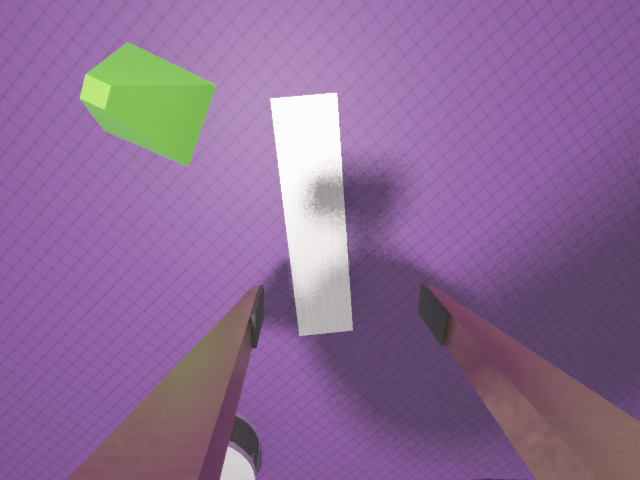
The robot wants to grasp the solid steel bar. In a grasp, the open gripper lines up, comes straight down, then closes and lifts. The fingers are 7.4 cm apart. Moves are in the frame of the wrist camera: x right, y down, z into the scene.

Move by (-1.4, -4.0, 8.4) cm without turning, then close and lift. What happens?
It's held firmly, and lifts cleanly.
